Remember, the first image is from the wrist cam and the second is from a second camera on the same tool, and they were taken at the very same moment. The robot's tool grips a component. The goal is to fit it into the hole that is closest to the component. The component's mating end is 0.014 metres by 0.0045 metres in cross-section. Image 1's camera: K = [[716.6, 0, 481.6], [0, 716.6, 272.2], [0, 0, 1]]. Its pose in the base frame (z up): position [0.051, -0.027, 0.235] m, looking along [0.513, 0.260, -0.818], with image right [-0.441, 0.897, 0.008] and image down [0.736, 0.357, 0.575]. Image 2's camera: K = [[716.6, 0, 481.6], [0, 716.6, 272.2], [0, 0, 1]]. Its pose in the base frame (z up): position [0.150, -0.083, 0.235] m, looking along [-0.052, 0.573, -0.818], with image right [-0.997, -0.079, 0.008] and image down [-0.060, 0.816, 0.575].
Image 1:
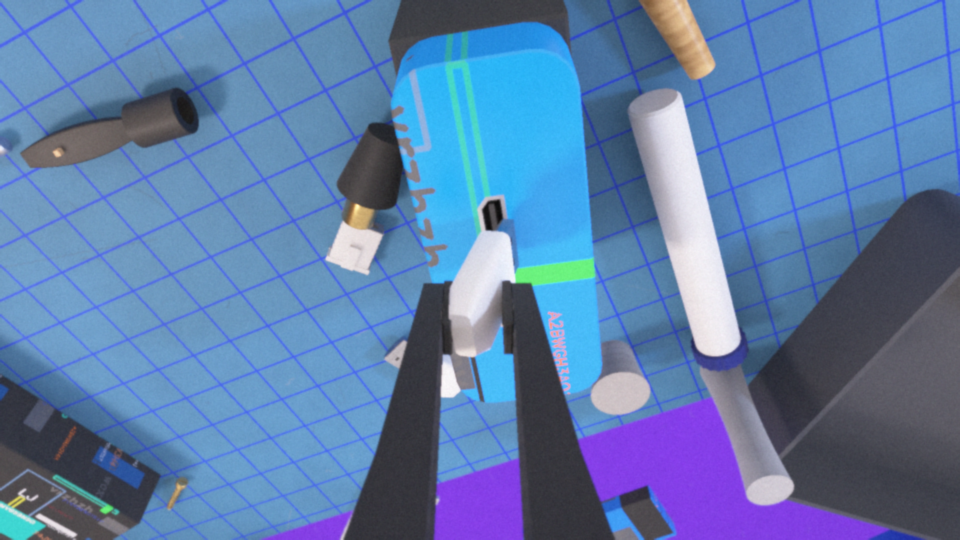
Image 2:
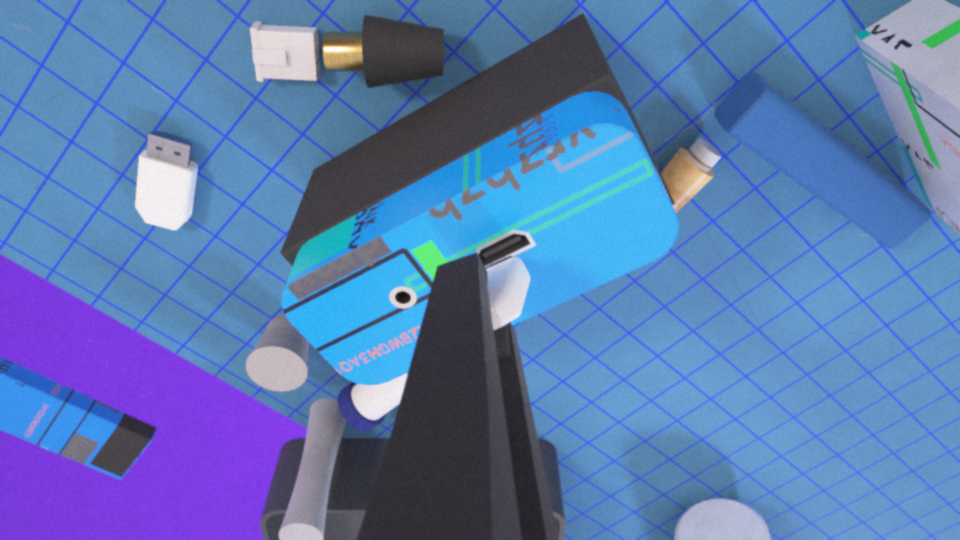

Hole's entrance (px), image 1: [494, 224]
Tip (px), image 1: [508, 241]
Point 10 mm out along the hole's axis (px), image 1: [495, 246]
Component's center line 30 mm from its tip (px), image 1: [472, 316]
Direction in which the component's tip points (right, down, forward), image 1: [0.30, -0.59, 0.75]
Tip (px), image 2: [497, 270]
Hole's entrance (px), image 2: [501, 248]
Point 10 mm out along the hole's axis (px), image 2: [503, 270]
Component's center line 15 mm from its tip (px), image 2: [489, 290]
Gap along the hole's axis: 3.8 mm
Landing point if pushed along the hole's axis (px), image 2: [497, 262]
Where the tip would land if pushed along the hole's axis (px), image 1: [507, 233]
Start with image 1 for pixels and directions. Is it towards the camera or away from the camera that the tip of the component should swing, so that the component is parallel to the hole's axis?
Away
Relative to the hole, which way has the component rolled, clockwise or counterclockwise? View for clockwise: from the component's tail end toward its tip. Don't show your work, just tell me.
Clockwise
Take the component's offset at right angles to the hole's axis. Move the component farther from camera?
No
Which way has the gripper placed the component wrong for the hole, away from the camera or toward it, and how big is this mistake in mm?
Away from the camera, 2.9 mm.
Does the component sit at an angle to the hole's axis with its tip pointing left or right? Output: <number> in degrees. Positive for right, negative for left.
+18
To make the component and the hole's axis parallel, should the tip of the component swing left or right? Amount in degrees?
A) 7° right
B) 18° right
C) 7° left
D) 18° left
D
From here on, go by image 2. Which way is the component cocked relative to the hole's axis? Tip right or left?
Right
